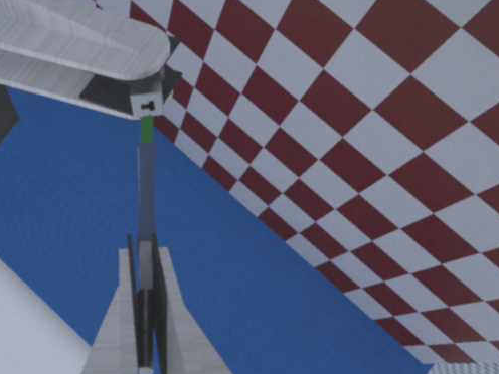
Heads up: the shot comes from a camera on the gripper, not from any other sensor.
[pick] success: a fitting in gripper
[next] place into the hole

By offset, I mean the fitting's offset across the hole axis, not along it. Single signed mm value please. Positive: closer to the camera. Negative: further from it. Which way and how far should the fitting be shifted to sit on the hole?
-3.6
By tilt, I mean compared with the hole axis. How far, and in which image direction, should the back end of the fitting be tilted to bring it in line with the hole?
4° to the right
